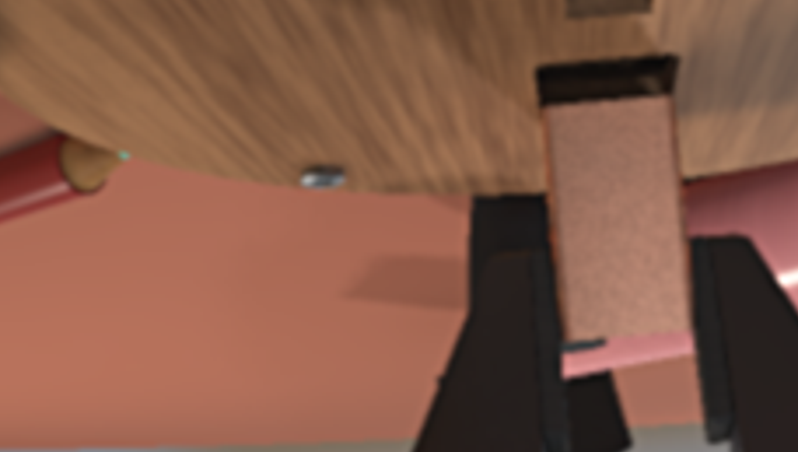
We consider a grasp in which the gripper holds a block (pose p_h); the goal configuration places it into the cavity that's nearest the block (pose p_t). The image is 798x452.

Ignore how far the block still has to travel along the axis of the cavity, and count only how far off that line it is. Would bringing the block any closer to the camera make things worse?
No
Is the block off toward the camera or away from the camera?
away from the camera
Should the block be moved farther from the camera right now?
No
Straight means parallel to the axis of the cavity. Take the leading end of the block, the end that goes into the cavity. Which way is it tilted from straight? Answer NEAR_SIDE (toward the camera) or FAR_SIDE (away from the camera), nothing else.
NEAR_SIDE
